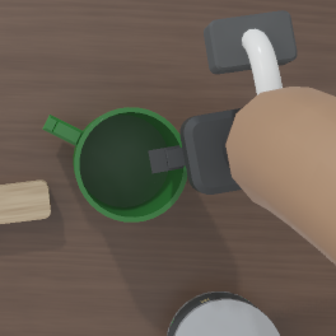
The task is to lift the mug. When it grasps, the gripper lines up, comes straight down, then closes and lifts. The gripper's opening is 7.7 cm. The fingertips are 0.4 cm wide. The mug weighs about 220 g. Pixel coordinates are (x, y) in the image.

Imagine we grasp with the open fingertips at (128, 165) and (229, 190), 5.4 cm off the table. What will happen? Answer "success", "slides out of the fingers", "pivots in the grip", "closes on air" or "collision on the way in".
success
